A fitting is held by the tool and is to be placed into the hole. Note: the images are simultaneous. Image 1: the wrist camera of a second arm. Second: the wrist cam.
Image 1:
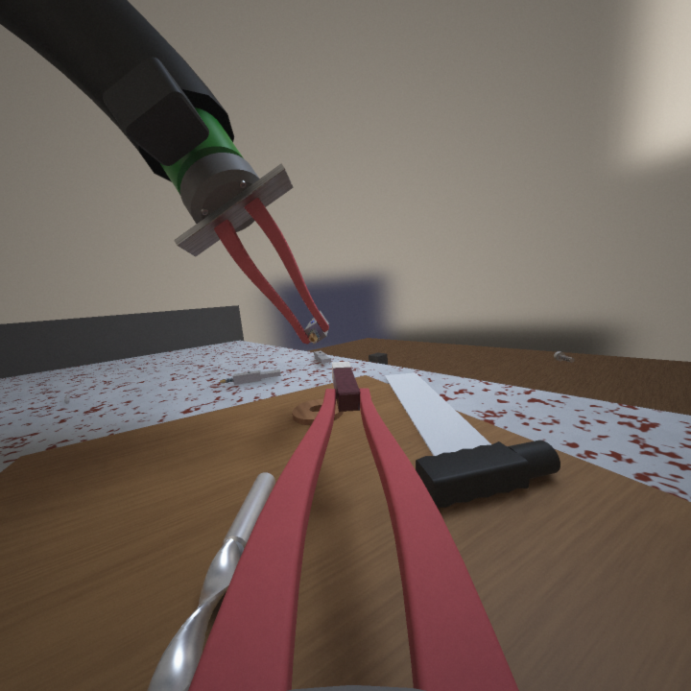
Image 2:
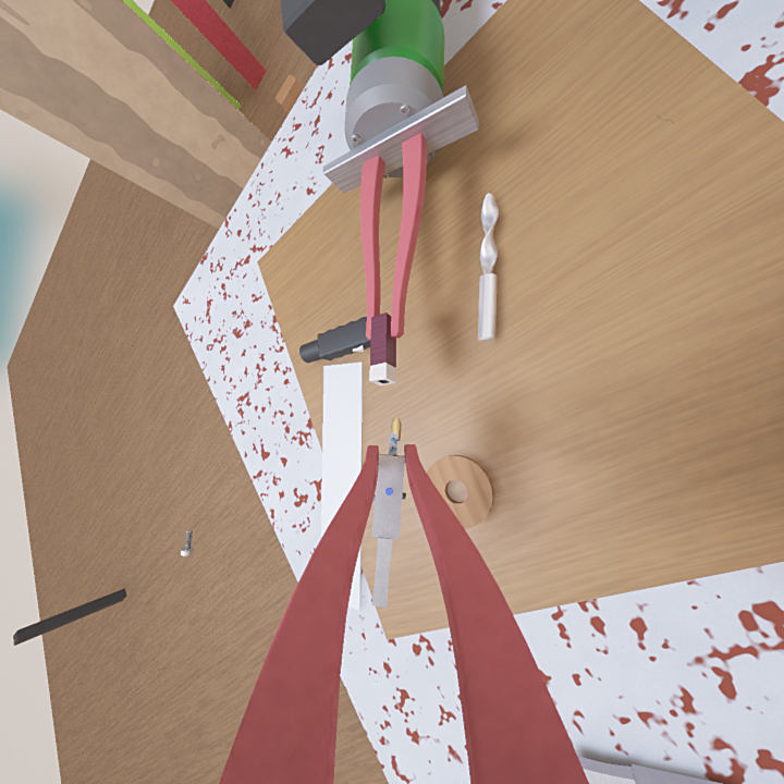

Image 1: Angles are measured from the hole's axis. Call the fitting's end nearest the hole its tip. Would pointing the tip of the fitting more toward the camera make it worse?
Yes
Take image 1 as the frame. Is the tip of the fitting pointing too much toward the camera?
Yes
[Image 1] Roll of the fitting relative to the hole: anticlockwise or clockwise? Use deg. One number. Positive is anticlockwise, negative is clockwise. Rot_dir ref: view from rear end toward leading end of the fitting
-33
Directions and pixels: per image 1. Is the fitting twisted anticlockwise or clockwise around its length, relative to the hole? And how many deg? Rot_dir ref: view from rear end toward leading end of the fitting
33 degrees clockwise
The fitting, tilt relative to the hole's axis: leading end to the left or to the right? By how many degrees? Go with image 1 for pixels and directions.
7 degrees left
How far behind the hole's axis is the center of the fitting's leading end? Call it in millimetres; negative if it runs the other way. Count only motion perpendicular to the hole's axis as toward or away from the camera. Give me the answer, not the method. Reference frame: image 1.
-14.9
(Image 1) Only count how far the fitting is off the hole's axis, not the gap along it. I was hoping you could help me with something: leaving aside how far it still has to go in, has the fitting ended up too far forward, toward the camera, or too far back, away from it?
forward
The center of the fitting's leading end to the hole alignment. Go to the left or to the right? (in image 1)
right
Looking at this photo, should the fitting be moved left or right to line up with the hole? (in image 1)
It should be moved right.
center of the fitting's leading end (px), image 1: [312, 339]
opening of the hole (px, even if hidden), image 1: [340, 369]
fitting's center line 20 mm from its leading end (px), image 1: [315, 332]
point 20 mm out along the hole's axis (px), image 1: [337, 357]
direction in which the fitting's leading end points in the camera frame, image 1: [0.00, 0.28, -0.96]
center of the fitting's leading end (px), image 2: [395, 417]
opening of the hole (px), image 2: [383, 381]
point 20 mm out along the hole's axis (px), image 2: [382, 418]
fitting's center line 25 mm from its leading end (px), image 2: [390, 473]
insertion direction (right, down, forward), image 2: [0.01, -0.96, 0.27]
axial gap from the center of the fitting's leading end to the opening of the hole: 23.6 mm
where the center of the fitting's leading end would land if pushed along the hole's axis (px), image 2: [395, 369]
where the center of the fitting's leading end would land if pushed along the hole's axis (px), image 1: [313, 351]
